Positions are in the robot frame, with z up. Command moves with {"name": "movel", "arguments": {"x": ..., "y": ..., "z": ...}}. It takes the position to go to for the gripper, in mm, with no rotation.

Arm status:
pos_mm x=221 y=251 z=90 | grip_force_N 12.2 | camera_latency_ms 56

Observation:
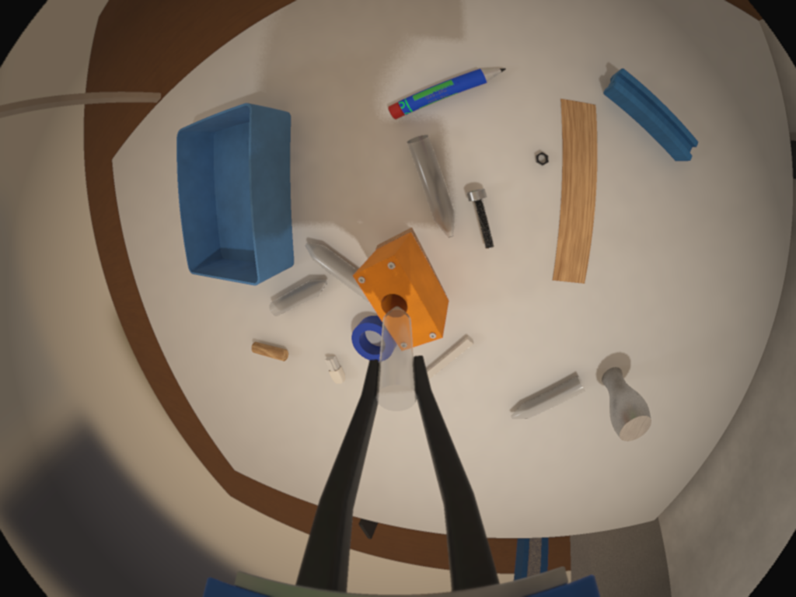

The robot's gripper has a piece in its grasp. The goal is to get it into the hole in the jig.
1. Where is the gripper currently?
x=221 y=251 z=90

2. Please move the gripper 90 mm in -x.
{"name": "movel", "arguments": {"x": 131, "y": 251, "z": 90}}

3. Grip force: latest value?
12.2 N
